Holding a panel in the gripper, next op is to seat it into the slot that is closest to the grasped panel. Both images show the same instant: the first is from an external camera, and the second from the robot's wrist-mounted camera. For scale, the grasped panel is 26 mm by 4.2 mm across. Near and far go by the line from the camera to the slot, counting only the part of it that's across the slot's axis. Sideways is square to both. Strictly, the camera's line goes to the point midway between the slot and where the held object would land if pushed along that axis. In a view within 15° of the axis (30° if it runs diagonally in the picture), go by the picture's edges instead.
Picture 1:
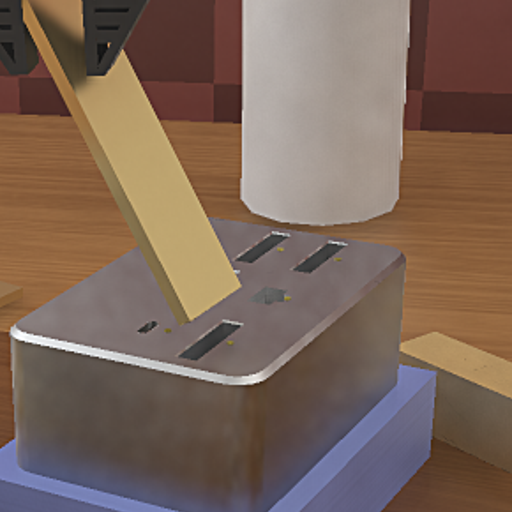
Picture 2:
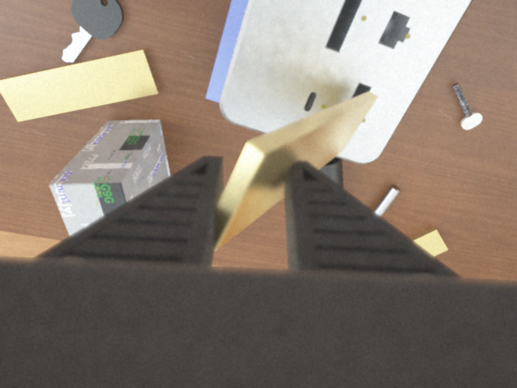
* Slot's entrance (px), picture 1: (209, 339)
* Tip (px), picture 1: (211, 306)
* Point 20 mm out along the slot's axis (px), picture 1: (210, 270)
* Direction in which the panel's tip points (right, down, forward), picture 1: [0.47, 0.87, 0.16]
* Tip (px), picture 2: (356, 122)
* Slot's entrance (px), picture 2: (350, 115)
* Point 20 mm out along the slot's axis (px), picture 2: (361, 134)
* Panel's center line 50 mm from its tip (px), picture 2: (312, 149)
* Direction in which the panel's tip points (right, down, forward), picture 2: [0.48, -0.33, 0.81]
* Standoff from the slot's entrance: 9.4 mm
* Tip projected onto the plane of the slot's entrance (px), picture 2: (351, 113)
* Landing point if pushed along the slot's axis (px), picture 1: (210, 338)
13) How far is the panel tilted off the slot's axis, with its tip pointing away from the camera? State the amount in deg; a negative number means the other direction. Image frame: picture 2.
26
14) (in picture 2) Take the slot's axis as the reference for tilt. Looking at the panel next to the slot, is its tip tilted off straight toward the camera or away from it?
Its tip is tilted off away from the camera.
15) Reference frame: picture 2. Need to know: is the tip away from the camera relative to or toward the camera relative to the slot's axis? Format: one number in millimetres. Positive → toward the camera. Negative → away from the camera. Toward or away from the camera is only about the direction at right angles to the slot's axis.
0.7
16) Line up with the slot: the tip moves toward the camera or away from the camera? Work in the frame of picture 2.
Away
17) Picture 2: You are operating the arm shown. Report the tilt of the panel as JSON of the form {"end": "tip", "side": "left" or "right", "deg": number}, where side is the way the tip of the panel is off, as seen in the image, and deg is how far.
{"end": "tip", "side": "right", "deg": 17}
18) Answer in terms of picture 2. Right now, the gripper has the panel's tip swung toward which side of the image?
Right
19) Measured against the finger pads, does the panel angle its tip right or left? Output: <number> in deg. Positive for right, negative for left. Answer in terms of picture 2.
28
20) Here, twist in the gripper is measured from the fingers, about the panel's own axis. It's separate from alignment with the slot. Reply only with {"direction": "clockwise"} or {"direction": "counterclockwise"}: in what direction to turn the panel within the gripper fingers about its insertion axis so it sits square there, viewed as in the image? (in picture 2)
{"direction": "counterclockwise"}
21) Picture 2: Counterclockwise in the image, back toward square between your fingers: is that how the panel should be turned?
Yes
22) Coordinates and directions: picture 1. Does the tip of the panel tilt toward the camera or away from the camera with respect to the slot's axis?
Toward
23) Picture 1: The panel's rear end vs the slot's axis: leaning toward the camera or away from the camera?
Away
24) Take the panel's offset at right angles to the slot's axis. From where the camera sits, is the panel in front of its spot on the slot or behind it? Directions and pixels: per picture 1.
behind
